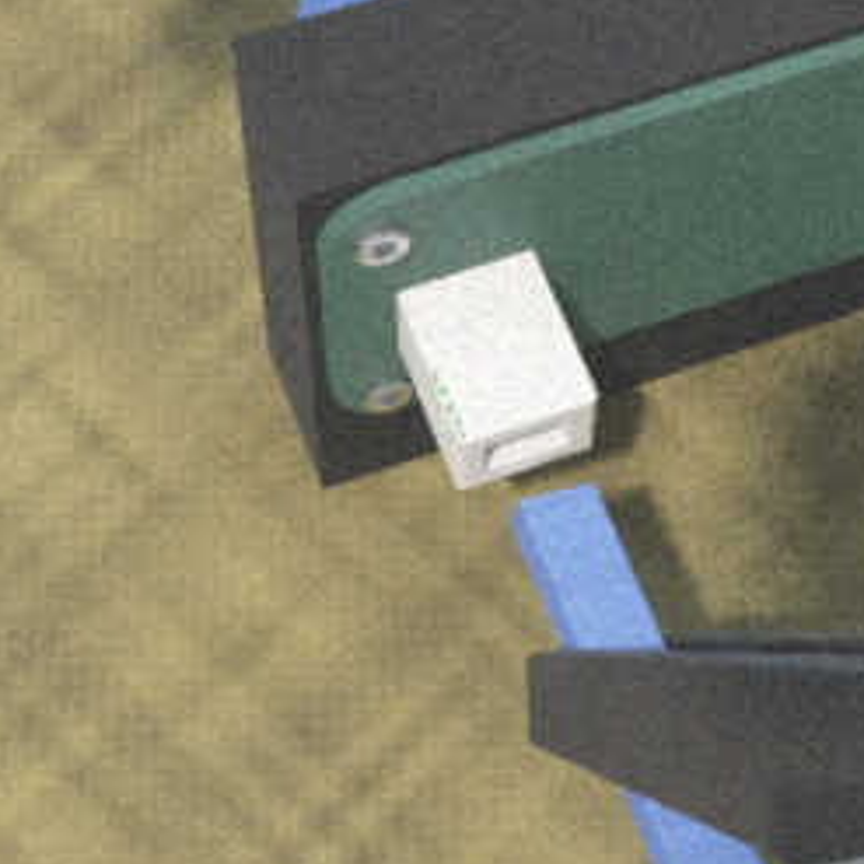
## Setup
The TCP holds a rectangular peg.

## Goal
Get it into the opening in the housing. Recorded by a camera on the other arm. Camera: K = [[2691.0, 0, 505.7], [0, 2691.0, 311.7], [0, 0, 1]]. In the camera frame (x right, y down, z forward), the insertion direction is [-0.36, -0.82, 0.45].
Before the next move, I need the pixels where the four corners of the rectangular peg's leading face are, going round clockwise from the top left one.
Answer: (519, 501), (595, 482), (584, 506), (509, 524)

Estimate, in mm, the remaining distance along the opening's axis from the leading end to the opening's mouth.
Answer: 7.9 mm

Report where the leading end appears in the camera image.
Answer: (552, 503)

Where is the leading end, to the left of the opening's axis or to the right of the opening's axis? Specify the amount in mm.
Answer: 0.0 mm

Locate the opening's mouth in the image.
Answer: (527, 445)

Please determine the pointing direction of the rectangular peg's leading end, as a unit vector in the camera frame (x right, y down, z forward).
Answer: [-0.36, -0.82, 0.45]

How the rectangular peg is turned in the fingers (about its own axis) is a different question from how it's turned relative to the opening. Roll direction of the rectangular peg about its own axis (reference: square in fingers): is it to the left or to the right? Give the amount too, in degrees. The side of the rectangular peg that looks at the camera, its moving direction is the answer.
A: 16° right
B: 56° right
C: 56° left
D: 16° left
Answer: D

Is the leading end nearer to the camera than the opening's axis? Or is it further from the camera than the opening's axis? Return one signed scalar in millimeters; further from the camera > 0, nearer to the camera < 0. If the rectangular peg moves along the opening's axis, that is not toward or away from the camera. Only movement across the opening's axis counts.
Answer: -3.4

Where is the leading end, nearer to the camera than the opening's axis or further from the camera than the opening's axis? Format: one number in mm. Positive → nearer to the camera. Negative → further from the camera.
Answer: 3.4

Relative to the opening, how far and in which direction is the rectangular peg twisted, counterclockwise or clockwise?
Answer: It's twisted 12° clockwise.

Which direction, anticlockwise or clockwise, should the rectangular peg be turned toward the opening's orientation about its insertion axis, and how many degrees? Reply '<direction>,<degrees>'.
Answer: anticlockwise,12

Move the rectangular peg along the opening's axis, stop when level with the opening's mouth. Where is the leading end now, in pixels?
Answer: (521, 432)

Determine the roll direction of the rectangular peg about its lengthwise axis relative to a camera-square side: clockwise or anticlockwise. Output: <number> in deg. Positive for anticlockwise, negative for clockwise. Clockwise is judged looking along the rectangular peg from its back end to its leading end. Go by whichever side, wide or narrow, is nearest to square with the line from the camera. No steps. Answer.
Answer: -24

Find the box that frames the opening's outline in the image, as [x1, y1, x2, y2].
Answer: [483, 418, 572, 473]
